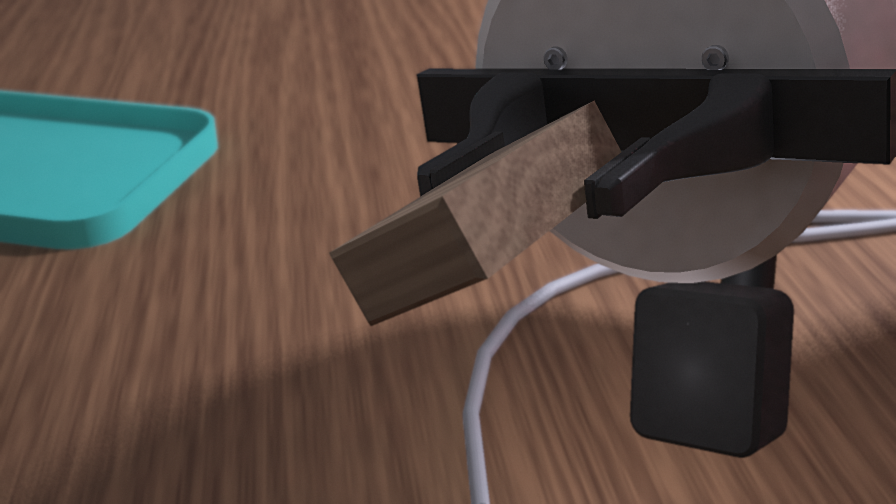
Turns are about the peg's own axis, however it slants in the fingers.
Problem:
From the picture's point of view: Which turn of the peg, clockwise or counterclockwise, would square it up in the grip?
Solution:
Clockwise

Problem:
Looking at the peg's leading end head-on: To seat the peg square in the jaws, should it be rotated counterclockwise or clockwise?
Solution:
Clockwise

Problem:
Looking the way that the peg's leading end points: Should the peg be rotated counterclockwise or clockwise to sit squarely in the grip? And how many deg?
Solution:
25° counterclockwise
